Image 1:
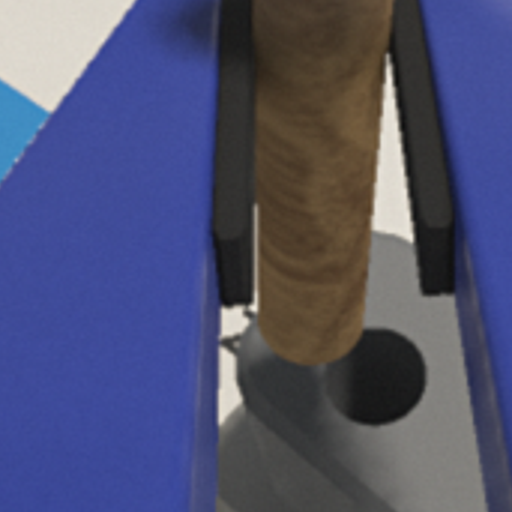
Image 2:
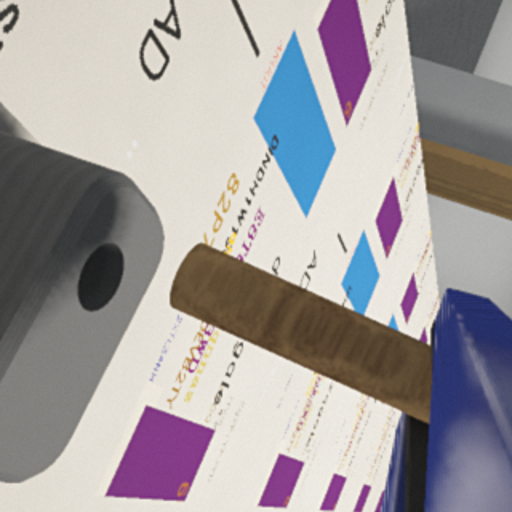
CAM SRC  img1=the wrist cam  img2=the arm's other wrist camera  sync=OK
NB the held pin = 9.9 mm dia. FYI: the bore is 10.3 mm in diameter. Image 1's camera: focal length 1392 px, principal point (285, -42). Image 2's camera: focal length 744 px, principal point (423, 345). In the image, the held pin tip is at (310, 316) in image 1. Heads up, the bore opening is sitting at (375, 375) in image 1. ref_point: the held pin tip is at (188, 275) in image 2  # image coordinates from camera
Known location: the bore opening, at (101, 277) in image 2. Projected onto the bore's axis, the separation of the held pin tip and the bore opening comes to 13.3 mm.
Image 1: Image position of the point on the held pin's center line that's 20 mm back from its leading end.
(315, 187)
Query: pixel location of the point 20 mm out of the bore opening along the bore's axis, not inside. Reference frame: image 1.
(358, 278)
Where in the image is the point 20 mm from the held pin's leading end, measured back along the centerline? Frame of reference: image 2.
(321, 335)
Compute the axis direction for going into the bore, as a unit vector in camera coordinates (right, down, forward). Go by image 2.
[-0.93, -0.33, 0.13]
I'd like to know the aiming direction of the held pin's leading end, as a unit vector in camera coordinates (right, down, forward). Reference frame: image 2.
[-0.91, -0.41, 0.01]
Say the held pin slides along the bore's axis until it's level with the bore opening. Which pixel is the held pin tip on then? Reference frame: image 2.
(103, 245)
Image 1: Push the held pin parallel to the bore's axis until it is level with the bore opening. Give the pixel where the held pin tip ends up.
(324, 378)
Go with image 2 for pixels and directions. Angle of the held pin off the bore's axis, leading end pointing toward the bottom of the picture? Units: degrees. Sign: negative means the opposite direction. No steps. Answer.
-4
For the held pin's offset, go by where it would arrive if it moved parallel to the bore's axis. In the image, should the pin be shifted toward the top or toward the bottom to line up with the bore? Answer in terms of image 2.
Toward the bottom
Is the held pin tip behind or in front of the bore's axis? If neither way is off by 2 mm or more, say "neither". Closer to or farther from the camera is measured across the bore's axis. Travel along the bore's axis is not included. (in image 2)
in front
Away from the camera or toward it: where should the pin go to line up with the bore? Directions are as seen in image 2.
Away from it
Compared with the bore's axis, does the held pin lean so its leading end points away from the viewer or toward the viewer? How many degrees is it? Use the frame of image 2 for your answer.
7 deg toward
